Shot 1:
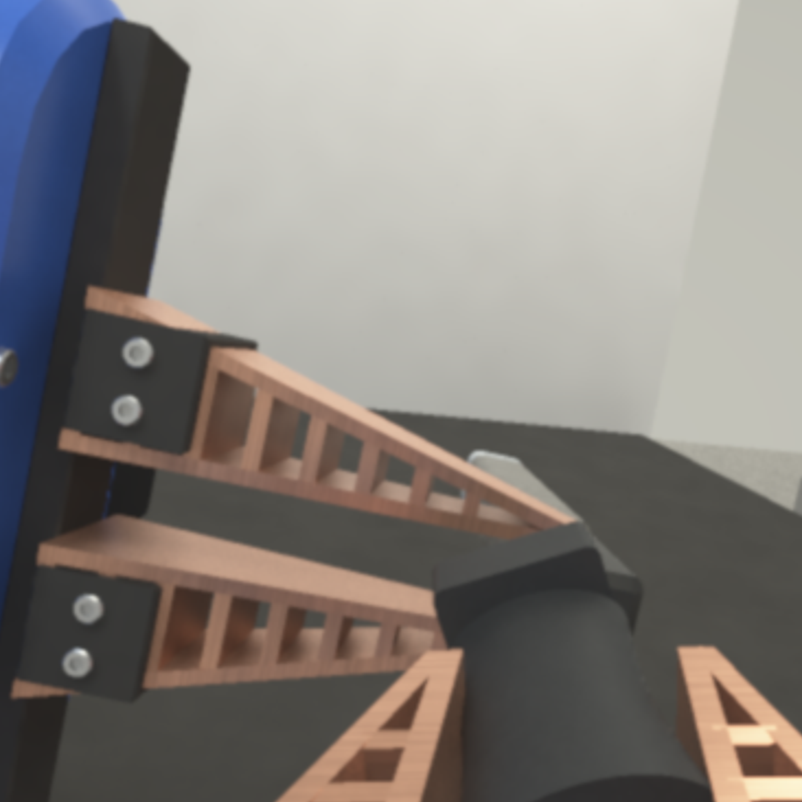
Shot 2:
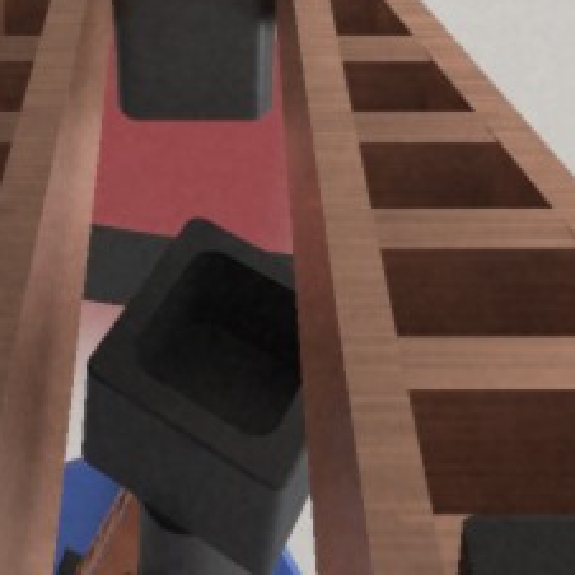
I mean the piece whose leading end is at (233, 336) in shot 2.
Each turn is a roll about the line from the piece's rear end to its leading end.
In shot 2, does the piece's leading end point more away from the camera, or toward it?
toward
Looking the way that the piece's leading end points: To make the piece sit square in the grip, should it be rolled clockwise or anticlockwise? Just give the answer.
clockwise
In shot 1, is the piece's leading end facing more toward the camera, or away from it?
away
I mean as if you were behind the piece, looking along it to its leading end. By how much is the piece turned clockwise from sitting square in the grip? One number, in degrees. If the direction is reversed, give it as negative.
-14
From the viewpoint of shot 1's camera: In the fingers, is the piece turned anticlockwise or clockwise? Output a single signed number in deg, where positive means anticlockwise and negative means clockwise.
14
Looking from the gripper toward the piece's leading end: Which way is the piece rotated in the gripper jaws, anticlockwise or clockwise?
anticlockwise
